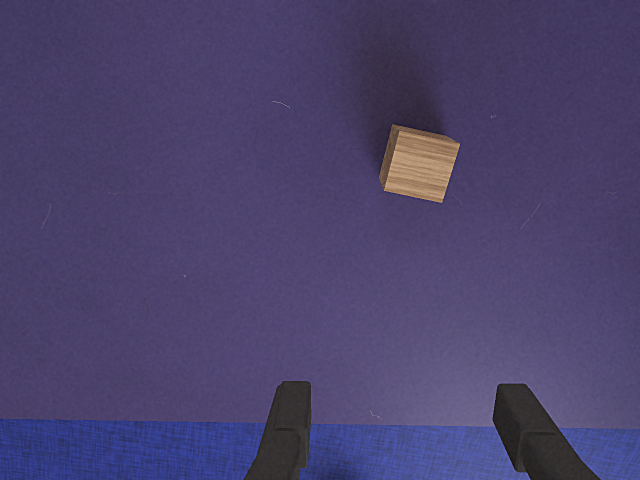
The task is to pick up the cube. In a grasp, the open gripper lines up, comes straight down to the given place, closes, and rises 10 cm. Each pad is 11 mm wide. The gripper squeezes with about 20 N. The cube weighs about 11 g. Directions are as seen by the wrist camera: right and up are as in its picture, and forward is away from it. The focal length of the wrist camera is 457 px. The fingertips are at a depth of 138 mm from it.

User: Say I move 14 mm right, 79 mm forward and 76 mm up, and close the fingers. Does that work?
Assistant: Yes
